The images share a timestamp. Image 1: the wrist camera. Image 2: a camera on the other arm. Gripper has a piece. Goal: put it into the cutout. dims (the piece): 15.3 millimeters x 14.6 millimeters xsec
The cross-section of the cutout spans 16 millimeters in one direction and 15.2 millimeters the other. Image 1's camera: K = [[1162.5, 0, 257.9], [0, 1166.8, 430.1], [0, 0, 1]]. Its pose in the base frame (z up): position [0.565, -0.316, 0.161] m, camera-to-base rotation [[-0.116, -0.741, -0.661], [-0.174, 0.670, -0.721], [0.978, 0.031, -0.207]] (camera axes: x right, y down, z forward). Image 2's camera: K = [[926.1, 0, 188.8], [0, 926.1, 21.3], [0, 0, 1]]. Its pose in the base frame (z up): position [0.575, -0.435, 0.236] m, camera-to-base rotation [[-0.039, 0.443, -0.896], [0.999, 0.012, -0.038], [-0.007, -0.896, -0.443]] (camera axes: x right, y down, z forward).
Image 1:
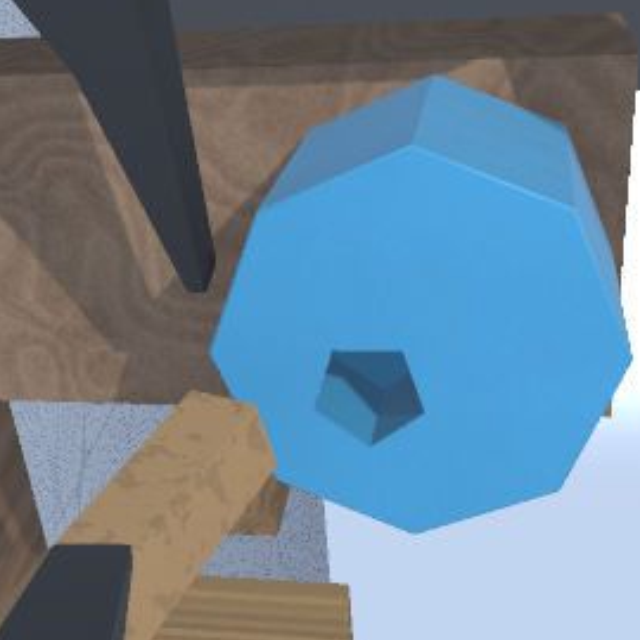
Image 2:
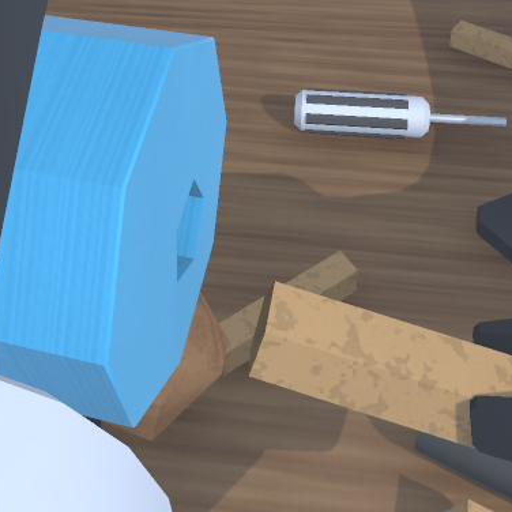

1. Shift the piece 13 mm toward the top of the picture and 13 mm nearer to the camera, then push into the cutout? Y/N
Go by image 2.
No. Swing the piece's rear end 6° toward the top of the picture and 14° nearer to the camera, pivoting on its tip. Twist it 4° anticlockwise, as seen from its rear end. Then make that move, and guide it straight in.
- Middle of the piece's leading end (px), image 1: [225, 437]
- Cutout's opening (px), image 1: [368, 395]
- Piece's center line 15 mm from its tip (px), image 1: [173, 501]
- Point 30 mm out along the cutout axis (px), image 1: [338, 506]
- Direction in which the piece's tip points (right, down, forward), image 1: [0.42, -0.54, 0.73]
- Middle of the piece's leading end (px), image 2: [260, 326]
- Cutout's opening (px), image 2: [189, 229]
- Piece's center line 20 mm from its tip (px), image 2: [378, 363]
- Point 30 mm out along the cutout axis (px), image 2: [382, 266]
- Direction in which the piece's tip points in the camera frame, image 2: [-0.96, -0.29, 0.05]
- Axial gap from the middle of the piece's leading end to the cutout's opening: 12 mm
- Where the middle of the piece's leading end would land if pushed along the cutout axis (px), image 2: [192, 311]
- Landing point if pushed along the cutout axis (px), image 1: [243, 399]
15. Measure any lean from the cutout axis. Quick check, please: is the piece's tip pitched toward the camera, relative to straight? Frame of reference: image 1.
Yes
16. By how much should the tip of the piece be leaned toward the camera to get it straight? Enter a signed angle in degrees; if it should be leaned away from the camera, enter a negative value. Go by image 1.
-11°
